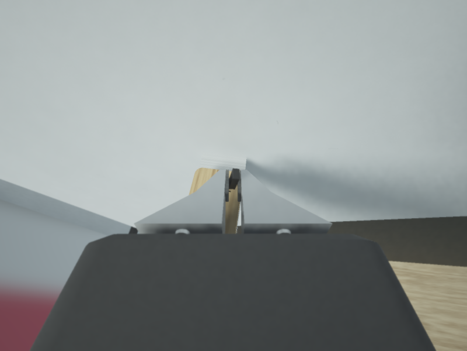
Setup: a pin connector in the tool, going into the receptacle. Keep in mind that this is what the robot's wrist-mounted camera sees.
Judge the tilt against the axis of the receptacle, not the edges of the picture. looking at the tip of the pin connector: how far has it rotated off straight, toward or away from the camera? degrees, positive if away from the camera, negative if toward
+4.7°
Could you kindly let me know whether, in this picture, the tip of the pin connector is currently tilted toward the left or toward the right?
The tip is tilted toward the left.
